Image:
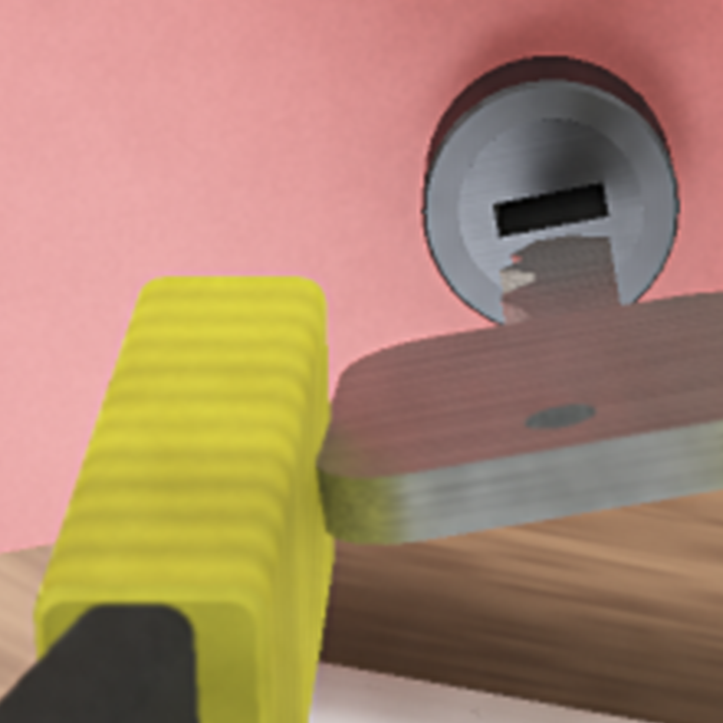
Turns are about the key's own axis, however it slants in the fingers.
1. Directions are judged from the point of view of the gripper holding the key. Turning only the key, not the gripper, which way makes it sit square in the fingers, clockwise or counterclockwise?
clockwise
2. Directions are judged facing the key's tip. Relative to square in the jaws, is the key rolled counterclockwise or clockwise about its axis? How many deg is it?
clockwise, 9°
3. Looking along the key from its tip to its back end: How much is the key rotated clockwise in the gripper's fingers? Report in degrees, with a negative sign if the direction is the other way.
+9
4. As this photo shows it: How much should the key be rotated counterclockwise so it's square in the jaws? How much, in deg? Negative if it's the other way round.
-9
